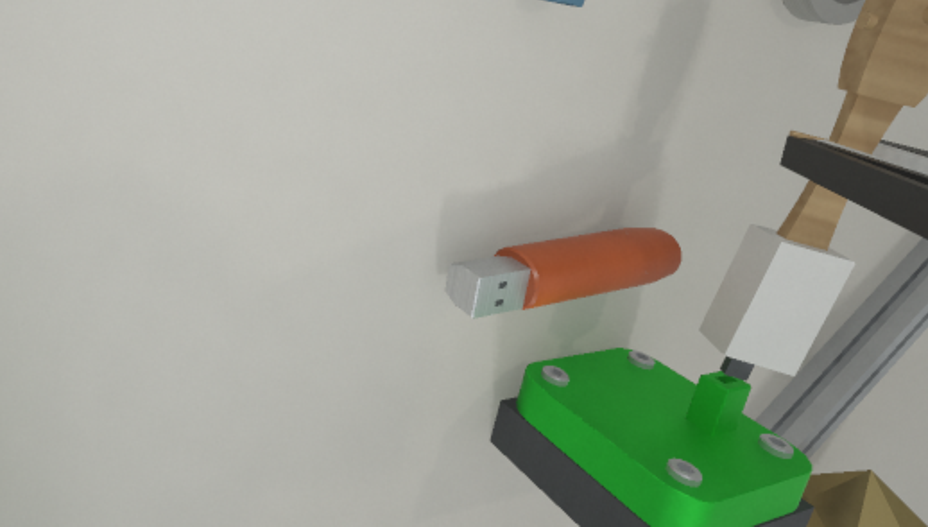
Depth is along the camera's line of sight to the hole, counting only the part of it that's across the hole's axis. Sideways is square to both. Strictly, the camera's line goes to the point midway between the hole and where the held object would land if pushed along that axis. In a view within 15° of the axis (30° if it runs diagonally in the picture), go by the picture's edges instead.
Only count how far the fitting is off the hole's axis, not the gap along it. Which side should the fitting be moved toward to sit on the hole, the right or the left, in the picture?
left
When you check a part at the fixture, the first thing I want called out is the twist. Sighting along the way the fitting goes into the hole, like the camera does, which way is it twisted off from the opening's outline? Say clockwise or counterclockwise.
clockwise
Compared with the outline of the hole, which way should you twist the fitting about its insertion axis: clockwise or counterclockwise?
Twist it counterclockwise.
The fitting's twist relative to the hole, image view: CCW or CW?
CW
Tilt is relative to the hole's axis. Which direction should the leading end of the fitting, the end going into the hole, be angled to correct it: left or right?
right
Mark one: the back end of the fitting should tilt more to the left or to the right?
left
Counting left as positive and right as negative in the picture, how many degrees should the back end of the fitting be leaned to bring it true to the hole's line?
5°
